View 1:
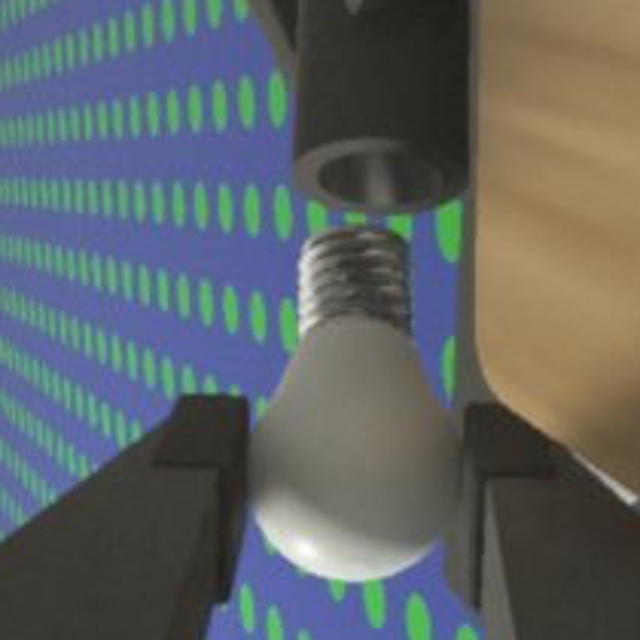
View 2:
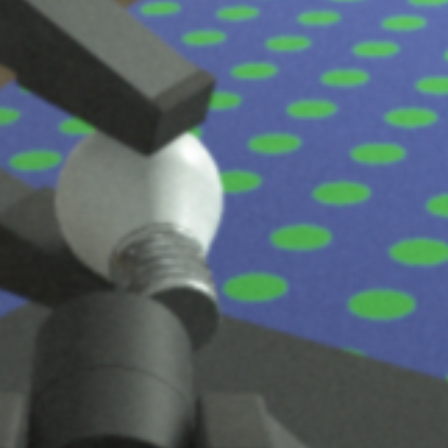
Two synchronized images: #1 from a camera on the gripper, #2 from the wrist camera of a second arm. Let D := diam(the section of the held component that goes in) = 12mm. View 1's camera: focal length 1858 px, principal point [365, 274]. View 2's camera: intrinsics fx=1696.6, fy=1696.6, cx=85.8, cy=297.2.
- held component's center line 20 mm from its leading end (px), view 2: [145, 224]
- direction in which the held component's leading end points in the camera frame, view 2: [0.14, 0.61, -0.78]
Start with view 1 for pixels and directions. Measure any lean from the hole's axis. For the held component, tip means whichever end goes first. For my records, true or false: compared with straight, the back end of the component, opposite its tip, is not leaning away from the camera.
True
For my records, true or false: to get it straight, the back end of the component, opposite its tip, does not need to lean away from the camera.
False
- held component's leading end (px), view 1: [357, 250]
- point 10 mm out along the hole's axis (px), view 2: [112, 300]
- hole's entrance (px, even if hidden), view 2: [111, 353]
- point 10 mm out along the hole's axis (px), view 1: [376, 269]
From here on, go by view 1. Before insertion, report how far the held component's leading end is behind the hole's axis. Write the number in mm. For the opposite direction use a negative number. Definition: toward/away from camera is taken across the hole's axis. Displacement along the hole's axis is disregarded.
7.0
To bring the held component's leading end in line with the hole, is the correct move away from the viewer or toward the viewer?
toward
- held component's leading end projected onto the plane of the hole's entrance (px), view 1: [359, 207]
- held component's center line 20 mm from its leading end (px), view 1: [355, 420]
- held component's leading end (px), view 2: [174, 322]
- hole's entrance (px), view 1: [379, 179]
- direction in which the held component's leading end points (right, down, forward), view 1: [0.01, -0.85, 0.53]
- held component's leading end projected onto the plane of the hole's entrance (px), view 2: [174, 349]
